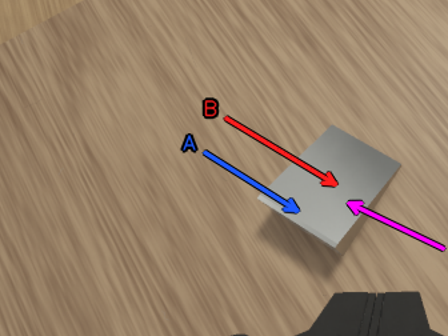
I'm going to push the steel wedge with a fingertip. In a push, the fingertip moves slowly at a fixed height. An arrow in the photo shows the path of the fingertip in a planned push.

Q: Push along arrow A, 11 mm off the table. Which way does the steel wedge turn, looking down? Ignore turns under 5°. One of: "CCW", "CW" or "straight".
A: CCW
